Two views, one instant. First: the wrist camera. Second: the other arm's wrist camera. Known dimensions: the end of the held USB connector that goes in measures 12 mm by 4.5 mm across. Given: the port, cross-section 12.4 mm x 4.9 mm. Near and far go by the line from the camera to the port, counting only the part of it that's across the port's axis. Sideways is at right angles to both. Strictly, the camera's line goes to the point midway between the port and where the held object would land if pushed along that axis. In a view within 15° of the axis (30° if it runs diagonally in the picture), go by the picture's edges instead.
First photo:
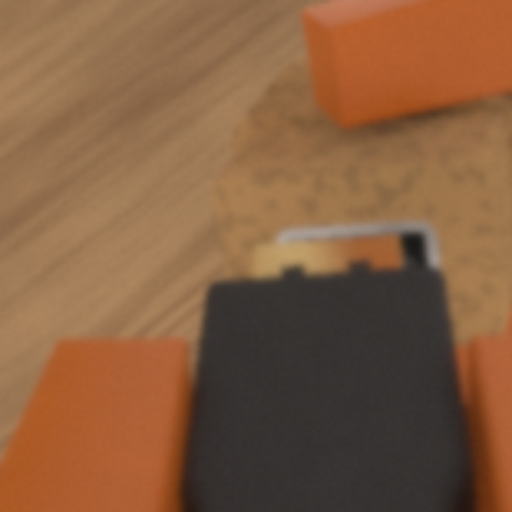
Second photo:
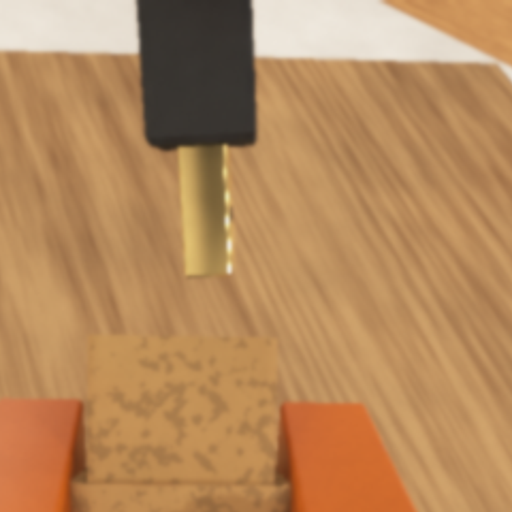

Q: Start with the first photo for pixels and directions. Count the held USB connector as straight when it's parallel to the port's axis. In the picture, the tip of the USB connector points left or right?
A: left

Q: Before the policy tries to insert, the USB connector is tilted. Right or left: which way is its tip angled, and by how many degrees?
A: Left, 12 degrees

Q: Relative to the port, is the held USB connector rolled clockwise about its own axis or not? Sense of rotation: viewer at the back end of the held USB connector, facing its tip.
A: Yes

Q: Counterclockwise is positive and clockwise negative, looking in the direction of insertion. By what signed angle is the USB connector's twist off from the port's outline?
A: -4°

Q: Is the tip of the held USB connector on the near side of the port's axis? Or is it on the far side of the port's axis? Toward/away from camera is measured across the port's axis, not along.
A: Near side

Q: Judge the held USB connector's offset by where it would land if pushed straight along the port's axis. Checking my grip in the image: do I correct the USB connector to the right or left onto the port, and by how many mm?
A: Right, 2.2 mm

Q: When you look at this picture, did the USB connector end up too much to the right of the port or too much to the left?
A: left

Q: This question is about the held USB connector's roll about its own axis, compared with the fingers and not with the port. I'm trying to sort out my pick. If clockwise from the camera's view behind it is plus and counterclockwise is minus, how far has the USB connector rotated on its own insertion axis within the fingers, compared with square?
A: -4°
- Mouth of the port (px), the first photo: [358, 261]
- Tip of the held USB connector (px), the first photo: [328, 263]
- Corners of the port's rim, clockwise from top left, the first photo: [285, 239], [425, 230], [431, 283], [294, 292]
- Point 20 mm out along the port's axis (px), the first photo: [311, 359]
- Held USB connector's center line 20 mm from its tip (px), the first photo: [329, 380]
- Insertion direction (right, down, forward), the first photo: [0.19, -0.52, 0.83]
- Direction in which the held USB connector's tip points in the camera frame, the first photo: [-0.01, -0.56, 0.83]
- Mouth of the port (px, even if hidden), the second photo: [182, 342]
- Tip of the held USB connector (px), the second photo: [211, 271]
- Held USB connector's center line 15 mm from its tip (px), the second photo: [203, 112]
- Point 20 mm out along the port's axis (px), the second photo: [185, 137]
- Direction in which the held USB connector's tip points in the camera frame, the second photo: [0.05, 0.96, 0.28]
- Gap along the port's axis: 7.1 mm
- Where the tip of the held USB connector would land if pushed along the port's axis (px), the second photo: [210, 343]
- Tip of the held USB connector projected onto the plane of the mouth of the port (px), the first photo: [344, 232]
